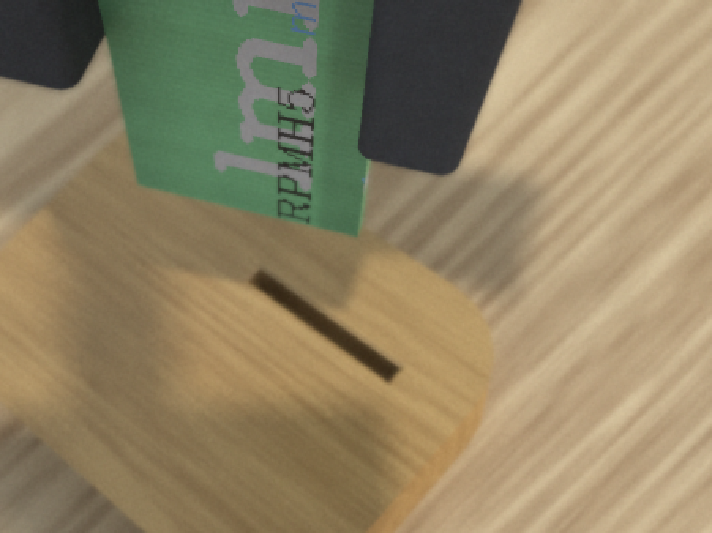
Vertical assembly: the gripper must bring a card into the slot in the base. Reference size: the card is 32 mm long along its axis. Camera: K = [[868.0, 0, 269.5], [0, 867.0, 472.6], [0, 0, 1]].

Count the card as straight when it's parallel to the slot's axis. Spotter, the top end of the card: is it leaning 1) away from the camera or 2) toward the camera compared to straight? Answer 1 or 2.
1

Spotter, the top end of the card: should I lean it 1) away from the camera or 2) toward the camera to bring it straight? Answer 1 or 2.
2

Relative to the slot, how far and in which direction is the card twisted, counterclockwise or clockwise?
It's twisted 25° counterclockwise.

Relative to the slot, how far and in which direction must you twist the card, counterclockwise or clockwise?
Twist it 25° clockwise.

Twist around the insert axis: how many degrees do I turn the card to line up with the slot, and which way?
25°, clockwise

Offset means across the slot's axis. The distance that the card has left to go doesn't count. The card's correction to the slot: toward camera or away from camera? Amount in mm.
Toward camera, 1.6 mm.

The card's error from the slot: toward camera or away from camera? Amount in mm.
Away from camera, 1.6 mm.

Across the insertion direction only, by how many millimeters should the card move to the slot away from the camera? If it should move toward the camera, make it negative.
-1.6 mm

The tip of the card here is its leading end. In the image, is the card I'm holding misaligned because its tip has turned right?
No

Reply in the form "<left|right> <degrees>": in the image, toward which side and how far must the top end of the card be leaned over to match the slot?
left 9

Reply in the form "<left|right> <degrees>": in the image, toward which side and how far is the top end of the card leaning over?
right 9

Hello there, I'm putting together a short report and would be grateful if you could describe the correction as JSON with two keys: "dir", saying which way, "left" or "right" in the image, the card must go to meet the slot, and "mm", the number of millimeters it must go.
{"dir": "right", "mm": 4.9}
